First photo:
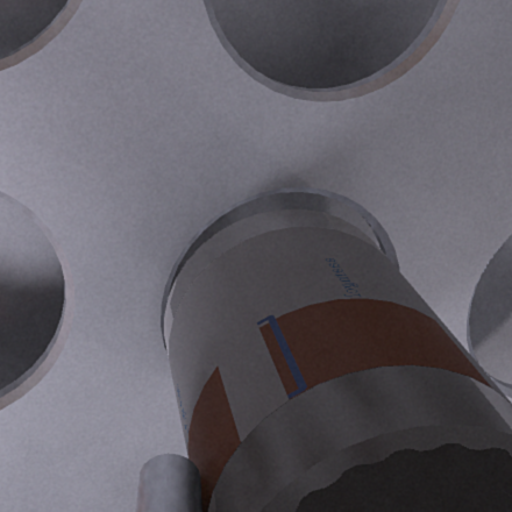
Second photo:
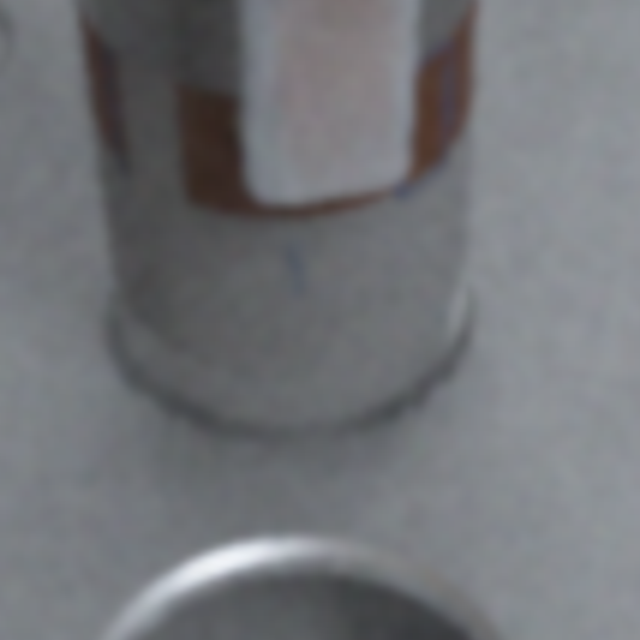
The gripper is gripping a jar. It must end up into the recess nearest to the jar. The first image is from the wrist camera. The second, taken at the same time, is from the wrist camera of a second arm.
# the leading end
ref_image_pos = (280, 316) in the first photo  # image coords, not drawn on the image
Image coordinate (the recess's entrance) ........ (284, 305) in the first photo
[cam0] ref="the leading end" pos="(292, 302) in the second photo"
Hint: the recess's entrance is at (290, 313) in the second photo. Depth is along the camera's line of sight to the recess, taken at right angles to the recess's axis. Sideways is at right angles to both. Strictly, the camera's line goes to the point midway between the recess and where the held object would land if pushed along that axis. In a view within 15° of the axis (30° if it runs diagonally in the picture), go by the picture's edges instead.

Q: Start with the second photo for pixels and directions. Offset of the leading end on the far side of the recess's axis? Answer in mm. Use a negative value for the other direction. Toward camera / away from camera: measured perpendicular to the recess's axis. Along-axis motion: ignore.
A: -2
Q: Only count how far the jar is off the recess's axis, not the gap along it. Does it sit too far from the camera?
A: No.
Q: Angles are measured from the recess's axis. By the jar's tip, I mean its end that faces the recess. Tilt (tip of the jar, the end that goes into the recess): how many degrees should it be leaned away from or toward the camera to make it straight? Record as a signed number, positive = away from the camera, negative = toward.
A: -6°
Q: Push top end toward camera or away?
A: away
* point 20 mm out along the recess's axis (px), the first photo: (317, 352)
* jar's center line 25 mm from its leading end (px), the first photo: (311, 379)
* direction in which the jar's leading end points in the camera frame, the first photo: [-0.12, -0.34, 0.93]
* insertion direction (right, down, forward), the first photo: [-0.22, -0.34, 0.91]
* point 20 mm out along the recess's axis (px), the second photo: (285, 207)
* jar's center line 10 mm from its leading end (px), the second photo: (290, 254)
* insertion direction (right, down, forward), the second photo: [-0.03, 0.73, 0.68]
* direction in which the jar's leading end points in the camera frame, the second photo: [-0.04, 0.66, 0.75]
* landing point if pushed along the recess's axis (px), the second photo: (293, 322)
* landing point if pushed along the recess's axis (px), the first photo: (274, 307)
